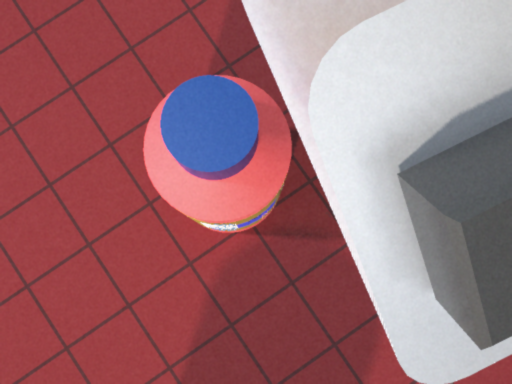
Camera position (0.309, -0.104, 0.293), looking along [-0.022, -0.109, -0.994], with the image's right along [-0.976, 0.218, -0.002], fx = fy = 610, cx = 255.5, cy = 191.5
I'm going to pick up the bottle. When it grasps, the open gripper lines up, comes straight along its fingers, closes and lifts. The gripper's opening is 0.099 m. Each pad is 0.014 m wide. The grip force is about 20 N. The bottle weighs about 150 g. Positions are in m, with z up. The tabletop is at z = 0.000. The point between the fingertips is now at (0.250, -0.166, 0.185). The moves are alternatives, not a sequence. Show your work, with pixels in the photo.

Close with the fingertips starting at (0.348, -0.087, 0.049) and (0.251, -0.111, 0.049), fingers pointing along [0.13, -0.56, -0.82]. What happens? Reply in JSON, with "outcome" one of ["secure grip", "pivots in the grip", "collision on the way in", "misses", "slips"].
Open fingertips: (169, 323) and (393, 212)
Their height above the table: 0.049 m
Way in: clear.
Between the pads: nothing. They close 0.020 m to the side of it.
Answer: {"outcome": "misses"}

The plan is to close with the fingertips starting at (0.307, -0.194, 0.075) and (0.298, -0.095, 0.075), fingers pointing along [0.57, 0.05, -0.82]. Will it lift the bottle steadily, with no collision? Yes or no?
Open fingertips: (209, 20) and (291, 277)
Their height above the table: 0.075 m
Way in: clear.
The fingers overlap it by 0.022 m from their tips.
Width at the pads: 0.048 m
Once gripped, the pads press on it about 15° from head-on.
Weight: about 150 g
Center of mass: (223, 162)
The pads can hold that.
Answer: Yes
